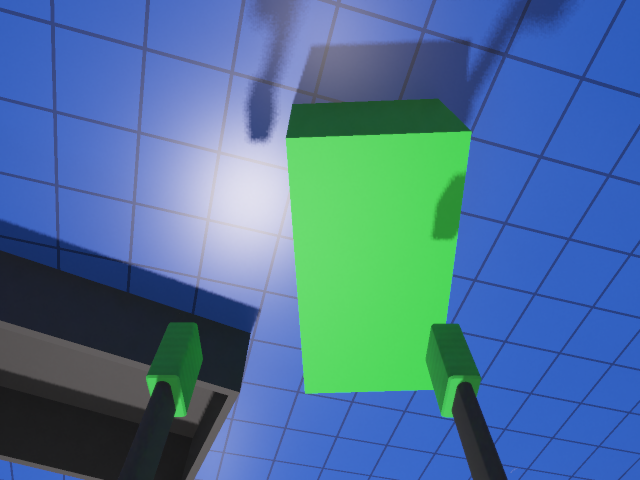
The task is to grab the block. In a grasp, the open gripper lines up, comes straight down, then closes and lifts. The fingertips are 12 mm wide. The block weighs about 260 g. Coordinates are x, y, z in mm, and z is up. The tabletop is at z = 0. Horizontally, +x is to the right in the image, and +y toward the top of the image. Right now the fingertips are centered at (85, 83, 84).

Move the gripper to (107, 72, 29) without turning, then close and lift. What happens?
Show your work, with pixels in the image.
Open fingertips: (287, 267) and (448, 267)
Their height above the table: 29 mm
Way in: clear.
The fingers overlap it by 15 mm from their tips.
Width at the pads: 57 mm
Once gripped, the pads press on it head-on.
Weight: about 260 g
Center of mass: (368, 253), 3 mm horizontally from the middle of where it's gripped
The pads can hold that.
Answer: It's held firmly, and lifts cleanly.
